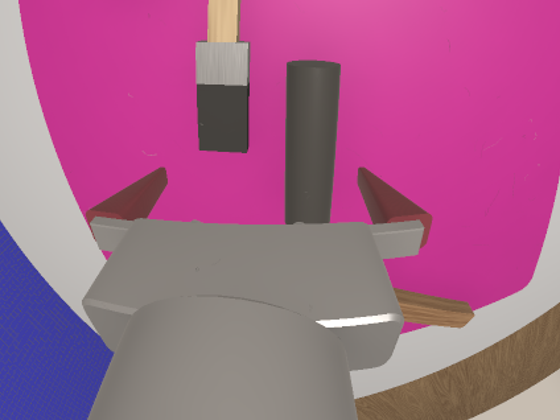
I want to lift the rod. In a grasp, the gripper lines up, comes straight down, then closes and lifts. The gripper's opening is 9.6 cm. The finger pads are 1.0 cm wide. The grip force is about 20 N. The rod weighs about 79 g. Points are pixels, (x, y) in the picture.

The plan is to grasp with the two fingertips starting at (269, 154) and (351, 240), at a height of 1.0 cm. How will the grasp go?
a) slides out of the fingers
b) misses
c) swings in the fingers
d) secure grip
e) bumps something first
a
